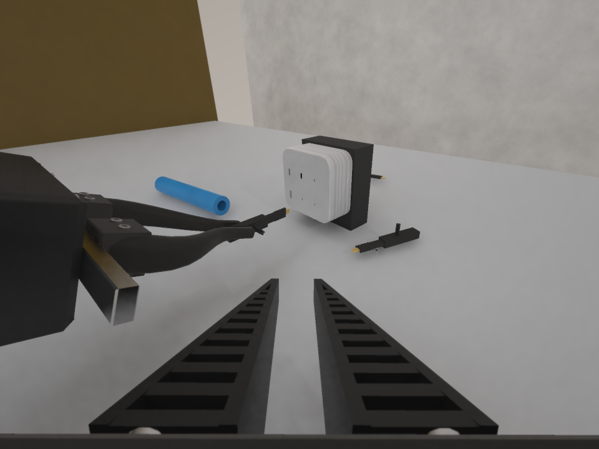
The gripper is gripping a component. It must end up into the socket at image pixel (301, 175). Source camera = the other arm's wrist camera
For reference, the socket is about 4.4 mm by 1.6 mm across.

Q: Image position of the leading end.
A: (289, 210)

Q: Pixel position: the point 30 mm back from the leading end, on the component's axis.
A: (262, 221)

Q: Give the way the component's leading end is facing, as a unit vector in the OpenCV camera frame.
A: [0.64, -0.31, 0.70]

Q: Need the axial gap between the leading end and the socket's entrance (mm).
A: 21.9 mm

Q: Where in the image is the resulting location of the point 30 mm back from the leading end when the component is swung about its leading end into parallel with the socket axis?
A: (257, 222)

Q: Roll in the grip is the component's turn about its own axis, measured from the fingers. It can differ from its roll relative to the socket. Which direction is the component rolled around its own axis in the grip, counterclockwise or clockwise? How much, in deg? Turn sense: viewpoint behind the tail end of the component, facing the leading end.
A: Can't tell exactly from this view: probably between 22 degrees clockwise and 60 degrees counterclockwise. A closer look or another angle would help.

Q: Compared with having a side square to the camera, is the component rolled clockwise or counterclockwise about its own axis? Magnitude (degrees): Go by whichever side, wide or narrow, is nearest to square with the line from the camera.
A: Hard to tell from this view: probably between 64 degrees clockwise and 18 degrees counterclockwise. A closer look or another angle would help.

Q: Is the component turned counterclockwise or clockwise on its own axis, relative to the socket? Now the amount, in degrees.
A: Unclear from this view: somewhere between 68 degrees clockwise and 13 degrees counterclockwise. A closer look or another angle would help.

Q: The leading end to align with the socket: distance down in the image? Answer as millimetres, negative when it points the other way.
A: -23.6

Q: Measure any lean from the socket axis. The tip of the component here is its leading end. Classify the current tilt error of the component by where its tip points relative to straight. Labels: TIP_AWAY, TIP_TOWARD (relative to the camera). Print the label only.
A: TIP_AWAY

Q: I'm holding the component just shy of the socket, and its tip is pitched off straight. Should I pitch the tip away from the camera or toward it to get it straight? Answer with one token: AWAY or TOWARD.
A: TOWARD
